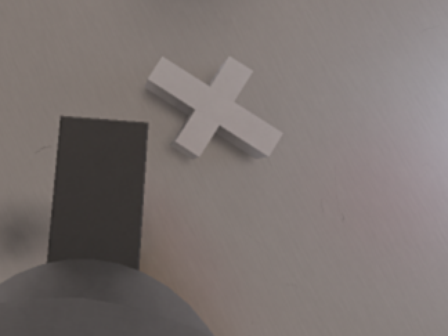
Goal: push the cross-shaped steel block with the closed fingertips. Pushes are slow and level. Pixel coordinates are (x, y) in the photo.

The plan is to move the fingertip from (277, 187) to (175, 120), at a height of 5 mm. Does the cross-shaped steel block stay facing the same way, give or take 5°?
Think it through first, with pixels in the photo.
In the photo, it goes mostly left.
The center of mass is at (210, 109).
The push's line passes below the center of mass.
Pushing left, below the center of mass, turns it clockwise.
Answer: No
